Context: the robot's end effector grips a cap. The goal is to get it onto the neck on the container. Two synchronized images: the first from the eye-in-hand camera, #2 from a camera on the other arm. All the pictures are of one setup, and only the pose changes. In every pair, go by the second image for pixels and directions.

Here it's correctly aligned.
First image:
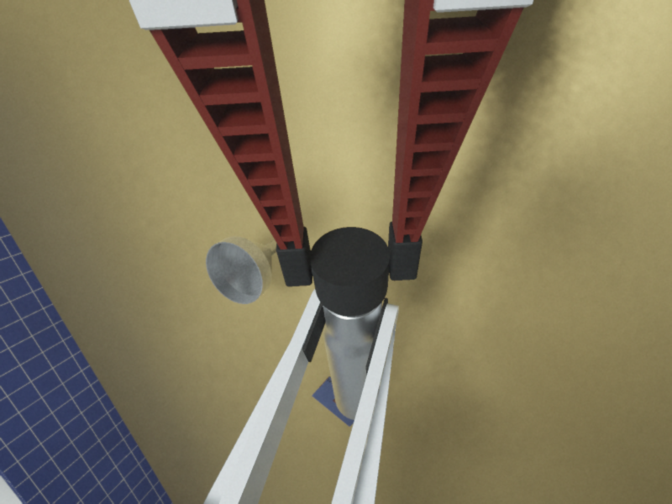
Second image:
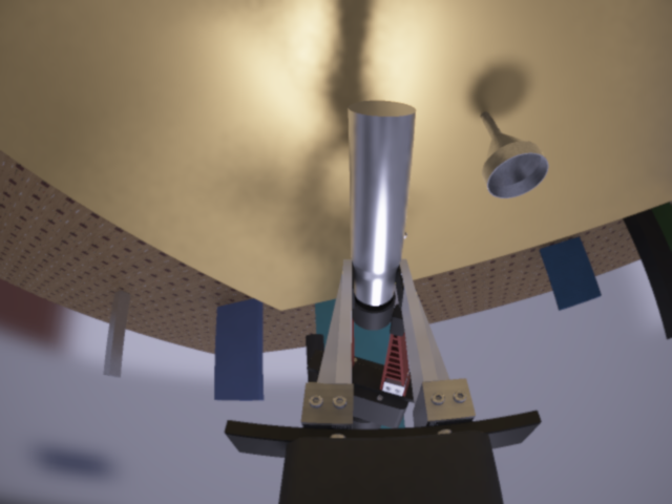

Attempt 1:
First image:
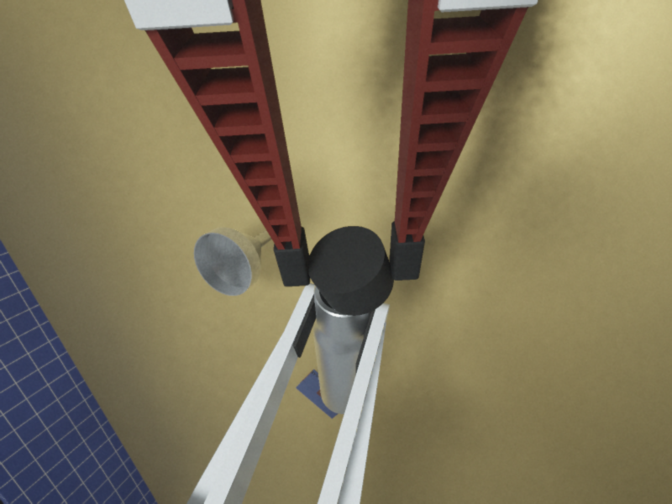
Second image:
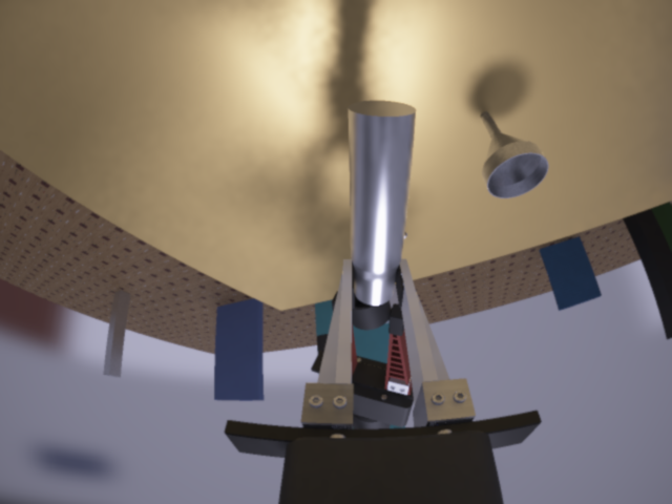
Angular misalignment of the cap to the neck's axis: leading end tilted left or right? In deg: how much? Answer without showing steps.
left, 15.4°

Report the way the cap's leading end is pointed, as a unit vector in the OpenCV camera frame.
[-0.28, -0.85, -0.45]

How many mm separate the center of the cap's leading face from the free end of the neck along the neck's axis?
5.1 mm

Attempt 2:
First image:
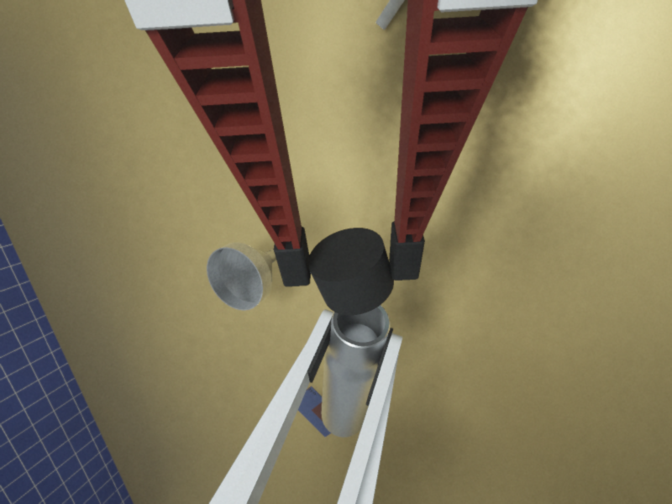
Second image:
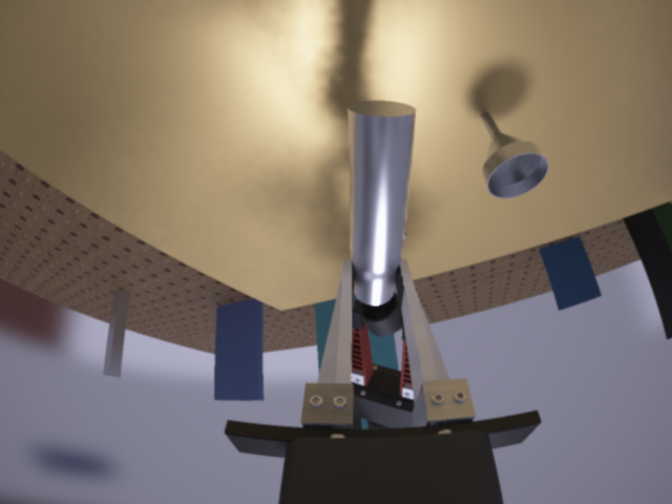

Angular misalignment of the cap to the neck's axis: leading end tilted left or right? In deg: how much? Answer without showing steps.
left, 21.5°

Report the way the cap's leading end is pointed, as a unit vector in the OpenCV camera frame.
[-0.40, -0.72, -0.57]

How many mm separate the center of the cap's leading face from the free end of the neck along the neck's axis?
16.7 mm

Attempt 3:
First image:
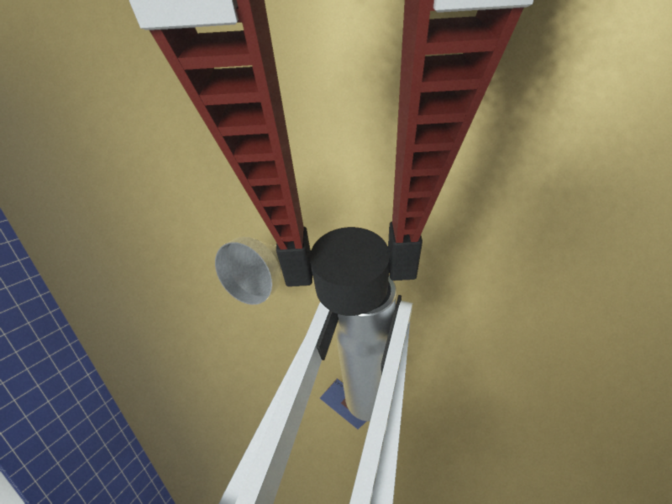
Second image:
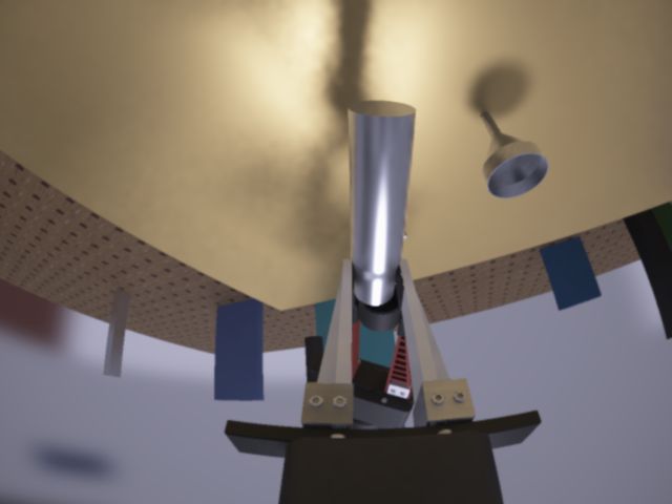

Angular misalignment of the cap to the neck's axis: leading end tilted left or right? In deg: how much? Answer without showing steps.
0.0°

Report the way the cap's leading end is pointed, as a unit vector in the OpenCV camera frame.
[-0.04, -0.77, -0.64]

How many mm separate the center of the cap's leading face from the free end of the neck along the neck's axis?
3.3 mm
